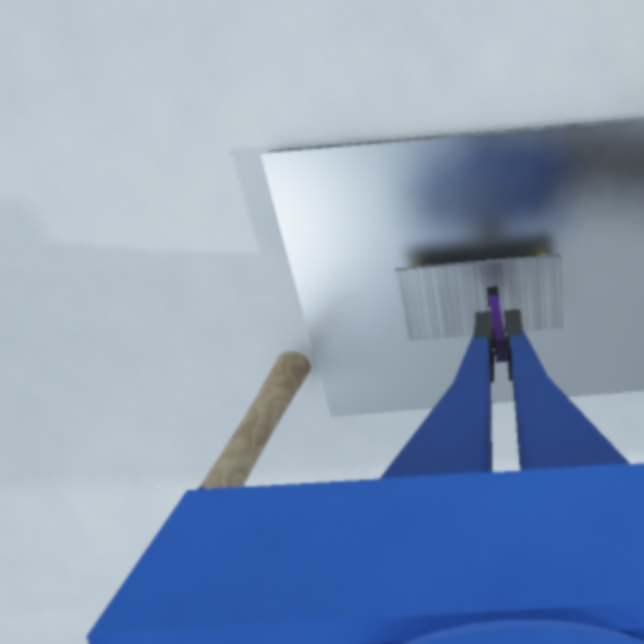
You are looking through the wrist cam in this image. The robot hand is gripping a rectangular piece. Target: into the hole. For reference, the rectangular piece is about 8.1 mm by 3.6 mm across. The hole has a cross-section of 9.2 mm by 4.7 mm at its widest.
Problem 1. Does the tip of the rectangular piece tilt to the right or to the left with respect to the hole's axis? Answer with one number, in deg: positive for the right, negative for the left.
-2
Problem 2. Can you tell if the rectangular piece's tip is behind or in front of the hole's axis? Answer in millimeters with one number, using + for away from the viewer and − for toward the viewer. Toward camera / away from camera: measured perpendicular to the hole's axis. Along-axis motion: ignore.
-1
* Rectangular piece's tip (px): [494, 305]
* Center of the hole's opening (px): [493, 297]
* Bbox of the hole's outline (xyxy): [485, 285, 500, 309]
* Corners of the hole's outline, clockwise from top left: [485, 286], [498, 285], [500, 308], [488, 309]
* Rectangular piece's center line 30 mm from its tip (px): [499, 344]
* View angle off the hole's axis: 23°
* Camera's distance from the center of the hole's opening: 20.5 cm
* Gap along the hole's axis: 9 mm
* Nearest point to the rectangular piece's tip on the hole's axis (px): [494, 307]
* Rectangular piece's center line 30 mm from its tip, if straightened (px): [497, 344]
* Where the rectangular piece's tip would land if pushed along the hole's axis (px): [493, 295]
